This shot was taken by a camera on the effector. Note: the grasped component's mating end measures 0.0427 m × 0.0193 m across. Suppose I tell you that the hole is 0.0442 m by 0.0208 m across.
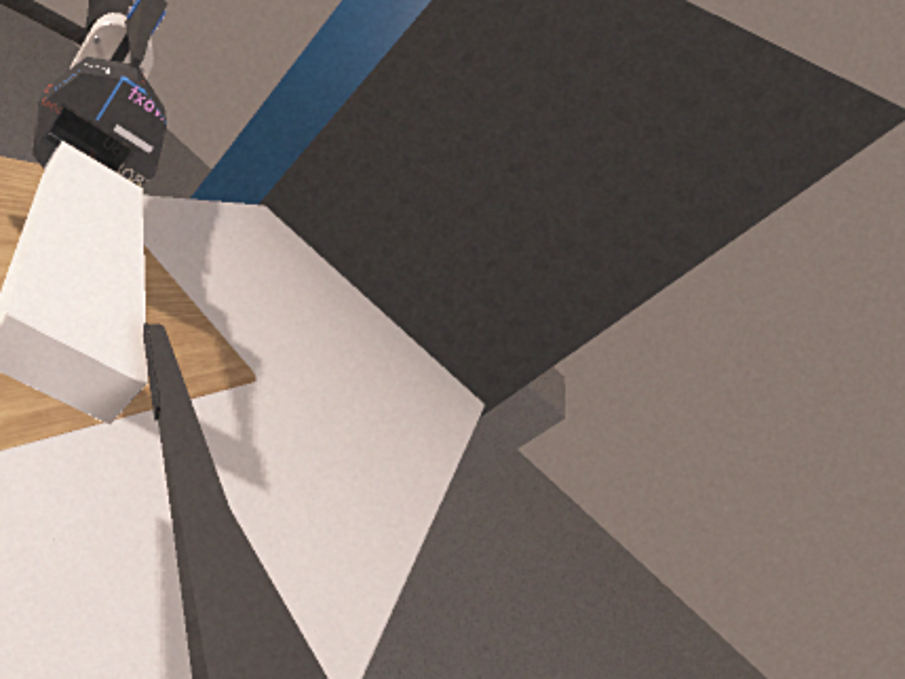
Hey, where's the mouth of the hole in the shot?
(88, 145)

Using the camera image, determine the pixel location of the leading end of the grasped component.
(92, 181)

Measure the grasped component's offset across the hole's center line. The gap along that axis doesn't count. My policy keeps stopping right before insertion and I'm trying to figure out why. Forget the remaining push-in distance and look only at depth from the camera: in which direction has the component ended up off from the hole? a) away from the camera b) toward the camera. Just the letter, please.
b

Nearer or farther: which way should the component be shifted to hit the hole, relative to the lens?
Farther

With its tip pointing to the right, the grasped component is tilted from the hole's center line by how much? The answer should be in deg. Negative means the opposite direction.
0

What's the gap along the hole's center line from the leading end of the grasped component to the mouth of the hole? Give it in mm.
Can't tell exactly from this far: roughly 54 to 88 mm. A closer look would settle it.

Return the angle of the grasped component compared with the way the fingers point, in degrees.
6°

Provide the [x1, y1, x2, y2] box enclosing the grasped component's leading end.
[44, 142, 140, 218]

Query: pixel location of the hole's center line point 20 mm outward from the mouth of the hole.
(85, 157)

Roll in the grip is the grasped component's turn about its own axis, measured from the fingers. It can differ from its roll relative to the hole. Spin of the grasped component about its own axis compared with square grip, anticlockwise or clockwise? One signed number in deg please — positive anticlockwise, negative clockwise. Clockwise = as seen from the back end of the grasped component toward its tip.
-30

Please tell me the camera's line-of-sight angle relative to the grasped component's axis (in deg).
22°

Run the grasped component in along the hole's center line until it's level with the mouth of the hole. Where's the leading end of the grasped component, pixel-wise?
(99, 140)
